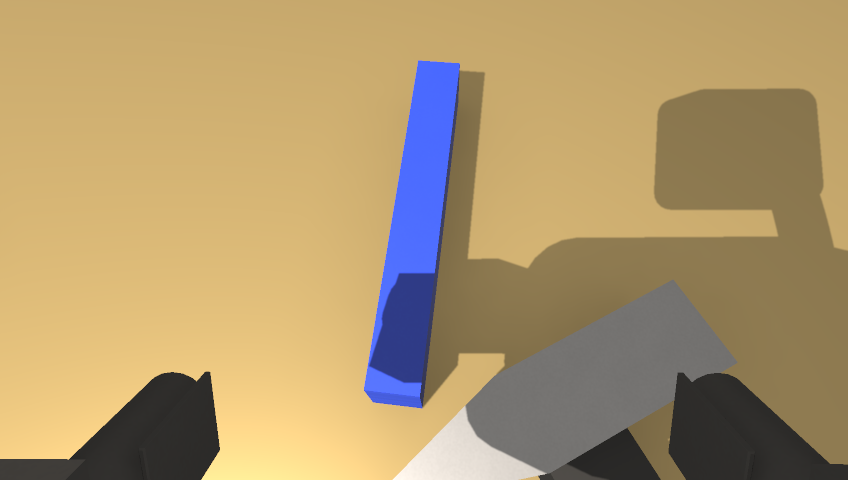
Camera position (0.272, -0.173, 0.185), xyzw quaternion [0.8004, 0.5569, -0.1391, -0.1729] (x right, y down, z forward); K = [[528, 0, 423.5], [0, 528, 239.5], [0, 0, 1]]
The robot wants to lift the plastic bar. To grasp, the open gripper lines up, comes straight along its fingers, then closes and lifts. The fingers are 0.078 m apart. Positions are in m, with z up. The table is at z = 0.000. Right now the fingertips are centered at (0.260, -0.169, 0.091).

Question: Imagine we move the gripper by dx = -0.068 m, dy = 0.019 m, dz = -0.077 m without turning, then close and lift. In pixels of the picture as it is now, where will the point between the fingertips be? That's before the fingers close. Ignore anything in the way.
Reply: (424, 237)

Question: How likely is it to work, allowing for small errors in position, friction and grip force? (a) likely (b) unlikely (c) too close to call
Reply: a

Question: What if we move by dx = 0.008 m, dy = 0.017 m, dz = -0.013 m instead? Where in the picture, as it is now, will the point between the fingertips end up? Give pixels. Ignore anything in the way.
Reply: (540, 432)

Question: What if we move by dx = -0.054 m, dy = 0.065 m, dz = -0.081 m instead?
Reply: (556, 235)
